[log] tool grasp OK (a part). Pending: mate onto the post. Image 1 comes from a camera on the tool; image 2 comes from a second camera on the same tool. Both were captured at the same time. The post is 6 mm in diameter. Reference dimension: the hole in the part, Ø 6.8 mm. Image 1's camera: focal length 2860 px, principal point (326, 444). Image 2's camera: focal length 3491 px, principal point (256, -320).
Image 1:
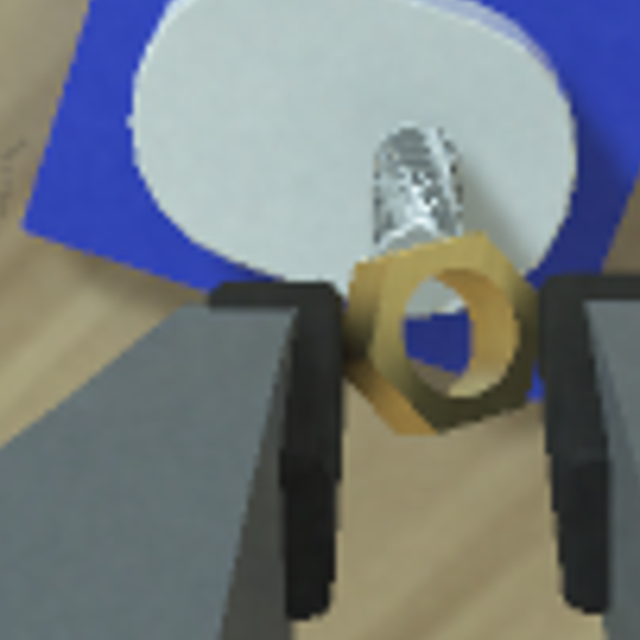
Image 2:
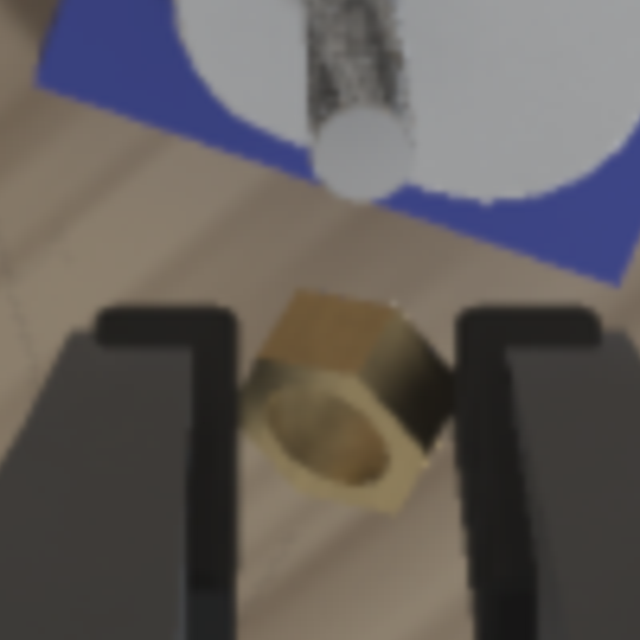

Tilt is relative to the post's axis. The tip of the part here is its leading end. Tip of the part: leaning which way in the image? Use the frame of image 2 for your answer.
Right

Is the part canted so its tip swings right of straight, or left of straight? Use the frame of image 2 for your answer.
Right

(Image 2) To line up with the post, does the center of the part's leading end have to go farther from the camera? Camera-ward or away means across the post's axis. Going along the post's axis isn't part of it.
no

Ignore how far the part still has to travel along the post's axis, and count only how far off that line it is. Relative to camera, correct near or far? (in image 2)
Near

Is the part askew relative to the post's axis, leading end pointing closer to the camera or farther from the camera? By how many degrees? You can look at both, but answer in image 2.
20.7 deg closer

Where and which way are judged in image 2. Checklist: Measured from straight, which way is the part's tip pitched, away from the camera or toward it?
The tip is pitched 20.7° toward the camera.
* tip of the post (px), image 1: (416, 273)
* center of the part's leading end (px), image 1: (418, 337)
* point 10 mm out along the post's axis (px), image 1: (416, 327)
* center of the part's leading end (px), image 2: (370, 363)
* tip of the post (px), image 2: (362, 154)
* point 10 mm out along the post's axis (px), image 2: (368, 234)
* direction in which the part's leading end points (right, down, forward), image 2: [0.44, -0.57, 0.69]
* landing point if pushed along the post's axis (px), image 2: (359, 198)
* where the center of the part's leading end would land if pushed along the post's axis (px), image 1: (418, 231)

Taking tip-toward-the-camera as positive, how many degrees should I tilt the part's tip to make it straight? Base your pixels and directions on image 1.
23.2 degrees

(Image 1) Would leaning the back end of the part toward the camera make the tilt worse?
Yes
